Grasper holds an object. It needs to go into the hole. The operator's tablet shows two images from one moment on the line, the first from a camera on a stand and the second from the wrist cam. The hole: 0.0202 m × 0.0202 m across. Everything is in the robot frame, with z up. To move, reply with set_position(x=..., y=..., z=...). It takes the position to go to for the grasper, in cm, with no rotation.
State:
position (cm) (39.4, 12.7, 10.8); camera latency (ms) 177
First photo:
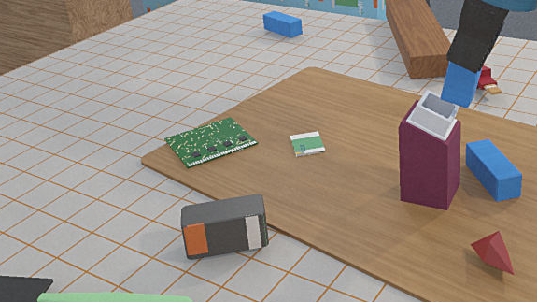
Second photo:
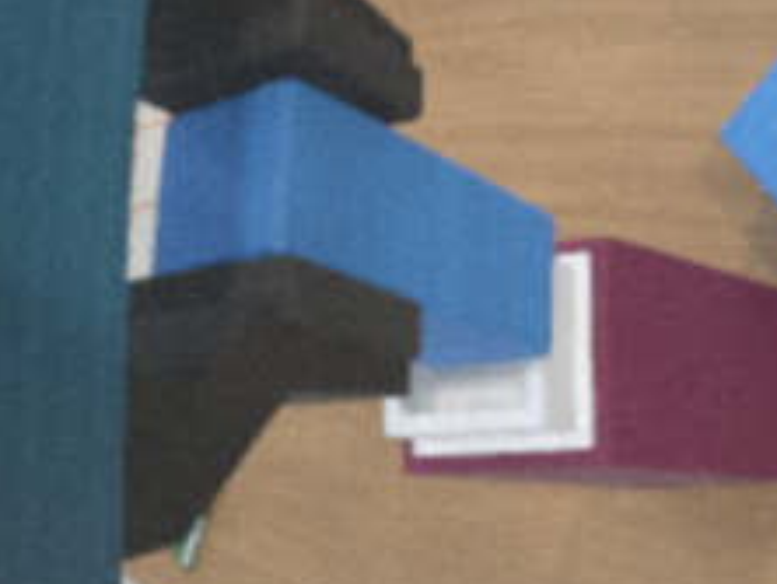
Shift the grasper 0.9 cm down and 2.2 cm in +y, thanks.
set_position(x=39.4, y=14.9, z=9.9)
